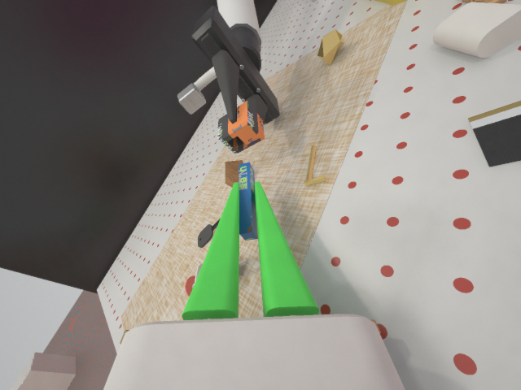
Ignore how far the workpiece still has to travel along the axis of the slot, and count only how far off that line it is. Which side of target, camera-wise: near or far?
Far.

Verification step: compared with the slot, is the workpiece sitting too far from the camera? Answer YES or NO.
YES

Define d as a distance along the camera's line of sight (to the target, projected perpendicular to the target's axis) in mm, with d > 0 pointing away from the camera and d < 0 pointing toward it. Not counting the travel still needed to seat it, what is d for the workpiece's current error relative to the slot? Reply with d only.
14.2

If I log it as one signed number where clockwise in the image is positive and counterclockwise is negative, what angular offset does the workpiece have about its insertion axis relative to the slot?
17°

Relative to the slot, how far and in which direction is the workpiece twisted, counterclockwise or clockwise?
It's twisted 17° clockwise.

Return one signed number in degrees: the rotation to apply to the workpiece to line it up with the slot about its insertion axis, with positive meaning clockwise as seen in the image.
-17

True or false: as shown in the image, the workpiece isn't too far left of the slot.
True

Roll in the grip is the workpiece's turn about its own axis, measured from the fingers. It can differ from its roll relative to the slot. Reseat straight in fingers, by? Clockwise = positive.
+18°

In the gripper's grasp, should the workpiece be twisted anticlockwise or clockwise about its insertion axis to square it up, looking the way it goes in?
Clockwise

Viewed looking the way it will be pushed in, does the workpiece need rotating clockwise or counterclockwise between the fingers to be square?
clockwise
